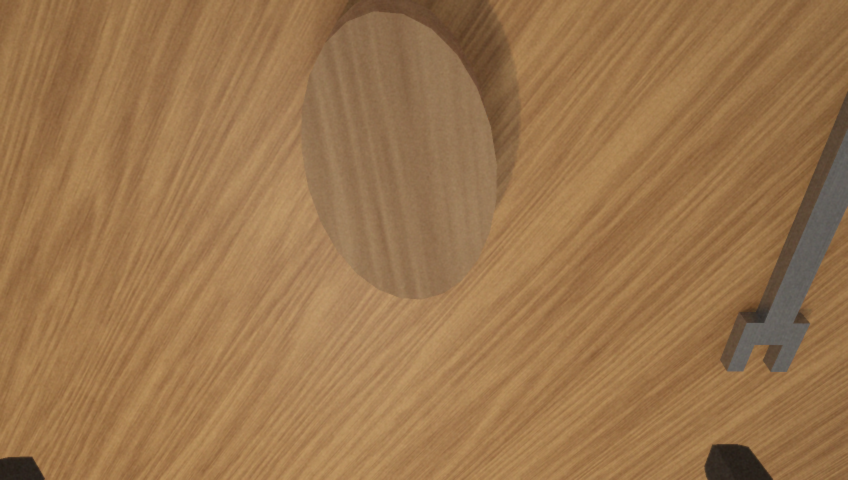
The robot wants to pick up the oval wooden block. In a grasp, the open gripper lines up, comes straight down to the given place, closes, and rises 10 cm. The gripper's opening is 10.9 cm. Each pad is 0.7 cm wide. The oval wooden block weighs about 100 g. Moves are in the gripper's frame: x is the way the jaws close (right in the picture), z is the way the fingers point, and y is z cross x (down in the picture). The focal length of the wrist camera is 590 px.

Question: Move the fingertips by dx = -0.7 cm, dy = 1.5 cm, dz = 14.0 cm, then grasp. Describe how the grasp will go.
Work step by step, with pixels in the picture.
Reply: Open fingertips: (238, 173) and (527, 167)
Their height above the table: 1.8 cm
Way in: clear.
The fingers overlap it by 1.0 cm from their tips.
Width at the pads: 6.7 cm
Once gripped, the pads press on it head-on.
Weight: about 100 g
Center of mass: (402, 159), 0.3 cm horizontally from the middle of where it's gripped
The pads can hold that.
Answer: It's held firmly, and lifts cleanly.

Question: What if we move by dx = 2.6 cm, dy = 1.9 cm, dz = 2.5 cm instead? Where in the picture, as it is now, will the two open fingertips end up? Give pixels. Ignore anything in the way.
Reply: (253, 418) and (759, 409)

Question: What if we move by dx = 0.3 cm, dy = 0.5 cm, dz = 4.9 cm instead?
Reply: (169, 305) and (629, 296)

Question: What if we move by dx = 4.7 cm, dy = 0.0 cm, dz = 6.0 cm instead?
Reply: (358, 256) and (800, 247)

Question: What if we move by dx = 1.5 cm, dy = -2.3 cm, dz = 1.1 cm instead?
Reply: (119, 314) and (814, 300)

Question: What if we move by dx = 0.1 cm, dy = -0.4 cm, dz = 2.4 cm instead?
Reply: (100, 347) and (666, 336)
